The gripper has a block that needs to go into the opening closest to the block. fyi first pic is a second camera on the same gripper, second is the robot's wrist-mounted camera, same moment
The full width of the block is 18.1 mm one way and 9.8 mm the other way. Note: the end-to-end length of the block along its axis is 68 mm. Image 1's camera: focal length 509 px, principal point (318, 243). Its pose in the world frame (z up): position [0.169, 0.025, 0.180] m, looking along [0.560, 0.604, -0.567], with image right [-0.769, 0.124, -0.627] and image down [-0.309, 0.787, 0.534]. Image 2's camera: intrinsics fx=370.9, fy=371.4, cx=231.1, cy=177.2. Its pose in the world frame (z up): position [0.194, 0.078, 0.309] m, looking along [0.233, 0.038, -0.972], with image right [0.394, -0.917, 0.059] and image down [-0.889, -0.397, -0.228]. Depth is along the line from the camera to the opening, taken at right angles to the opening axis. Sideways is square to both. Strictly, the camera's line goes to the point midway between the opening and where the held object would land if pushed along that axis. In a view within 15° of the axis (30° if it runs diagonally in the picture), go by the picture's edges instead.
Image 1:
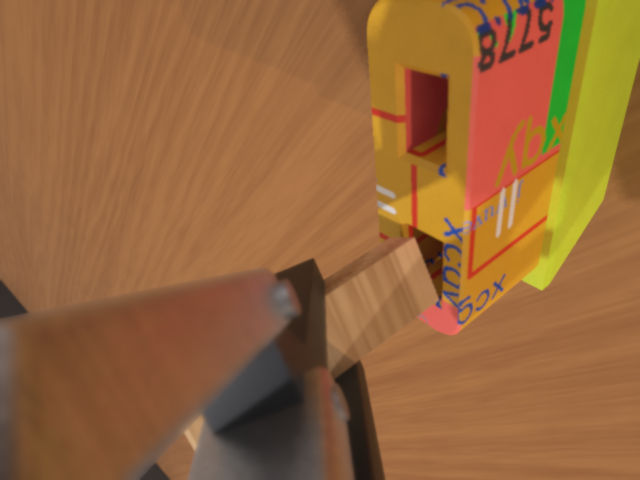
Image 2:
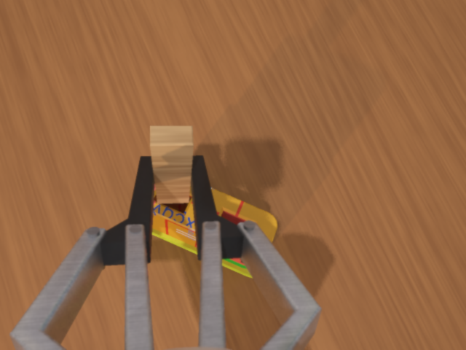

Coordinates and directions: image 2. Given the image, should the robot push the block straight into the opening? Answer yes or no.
No. Roll the block 27° clockwise, as seen from its tail end. Then slide it straight in.
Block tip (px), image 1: (415, 267)
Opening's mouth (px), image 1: (421, 265)
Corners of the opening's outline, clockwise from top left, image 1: (404, 226), (439, 244), (438, 303), (405, 283)
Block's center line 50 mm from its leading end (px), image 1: (257, 376)
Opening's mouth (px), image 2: (172, 197)
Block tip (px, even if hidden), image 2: (173, 195)
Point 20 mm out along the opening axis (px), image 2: (172, 184)
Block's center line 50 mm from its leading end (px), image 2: (172, 155)
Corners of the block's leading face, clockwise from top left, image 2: (158, 189), (187, 188), (187, 202), (158, 203)
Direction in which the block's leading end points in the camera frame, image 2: [-0.13, 0.42, 0.90]
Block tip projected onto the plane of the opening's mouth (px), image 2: (173, 196)
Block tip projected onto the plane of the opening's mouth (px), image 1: (419, 264)
